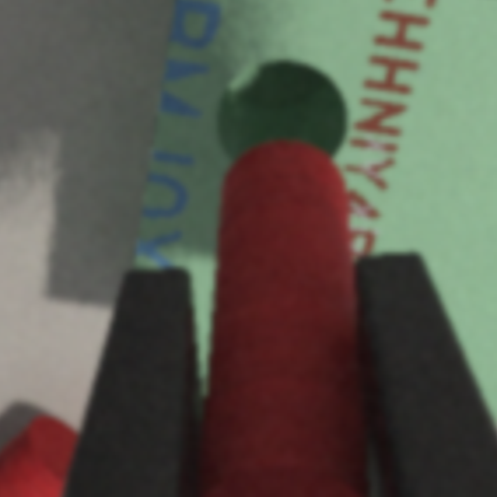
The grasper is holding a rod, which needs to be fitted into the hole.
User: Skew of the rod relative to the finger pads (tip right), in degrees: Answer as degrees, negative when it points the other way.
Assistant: 3
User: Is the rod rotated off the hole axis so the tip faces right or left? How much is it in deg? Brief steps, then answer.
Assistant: Tip at (284, 195)
30 mm back along its center line: (283, 422)
If it were straight, that would be at (301, 382)
The difference has a component of 22.1 px left
At about 14.15 px/mm, that's 22.1 / 14.15 = 1.6 mm
Its tail end leans asin(1.6 / 30) = 3° that way, so its tip points right
=> right, 3°
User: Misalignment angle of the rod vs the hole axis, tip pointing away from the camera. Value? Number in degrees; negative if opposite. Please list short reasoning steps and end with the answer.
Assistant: Tip at (284, 195)
30 mm back along its center line: (283, 422)
If it were straight, that would be at (301, 382)
The difference has a component of 39.3 px away from the camera
At about 11.63 px/mm, that's 39.3 / 11.63 = 3.4 mm
Its tail end leans asin(3.4 / 30) = 7° that way, so its tip points towards the camera
=> -7
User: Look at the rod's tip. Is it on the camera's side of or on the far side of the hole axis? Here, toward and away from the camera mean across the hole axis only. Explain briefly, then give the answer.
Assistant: Tip at (284, 195), hole at (282, 122)
Gap along the axis ≈ 8.3 mm
Pushed straight in, it lands at (280, 158)
Its miss has a component of 35.3 px away from the camera
Scale that way ≈ 9.43 px/mm
Offset = 35.3 / 9.43 = 3.7 mm
=> far side
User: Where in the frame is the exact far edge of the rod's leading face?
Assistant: (289, 246)
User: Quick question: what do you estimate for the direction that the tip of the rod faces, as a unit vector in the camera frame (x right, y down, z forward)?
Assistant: [0.05, -0.55, 0.83]
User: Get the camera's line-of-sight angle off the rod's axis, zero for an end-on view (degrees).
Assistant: 33°
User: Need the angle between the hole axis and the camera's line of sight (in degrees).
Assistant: 23°
